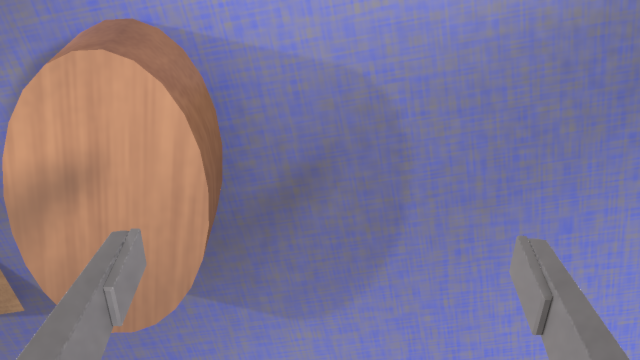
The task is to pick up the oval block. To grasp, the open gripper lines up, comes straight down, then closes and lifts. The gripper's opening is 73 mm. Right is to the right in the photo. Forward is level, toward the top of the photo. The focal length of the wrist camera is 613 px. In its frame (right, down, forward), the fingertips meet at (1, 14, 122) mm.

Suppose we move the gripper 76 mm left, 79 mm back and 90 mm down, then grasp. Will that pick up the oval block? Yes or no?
Yes
